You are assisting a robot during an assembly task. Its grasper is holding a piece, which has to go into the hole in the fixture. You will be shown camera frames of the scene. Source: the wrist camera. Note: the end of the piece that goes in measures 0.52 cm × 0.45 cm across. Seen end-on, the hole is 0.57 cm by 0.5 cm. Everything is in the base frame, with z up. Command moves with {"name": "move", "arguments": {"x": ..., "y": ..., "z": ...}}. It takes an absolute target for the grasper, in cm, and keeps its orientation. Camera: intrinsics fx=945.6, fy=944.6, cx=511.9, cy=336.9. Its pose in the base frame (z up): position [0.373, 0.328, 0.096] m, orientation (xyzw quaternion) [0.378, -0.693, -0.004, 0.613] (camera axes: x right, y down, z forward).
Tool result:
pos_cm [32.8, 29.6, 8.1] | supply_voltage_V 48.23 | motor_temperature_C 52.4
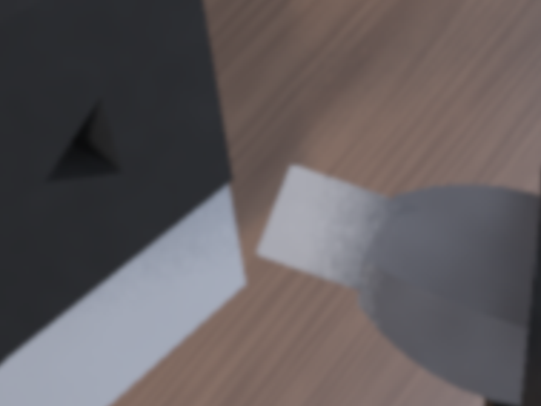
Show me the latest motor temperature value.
52.4 C

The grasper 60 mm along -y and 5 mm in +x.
{"name": "move", "arguments": {"x": 33.3, "y": 23.6, "z": 8.1}}
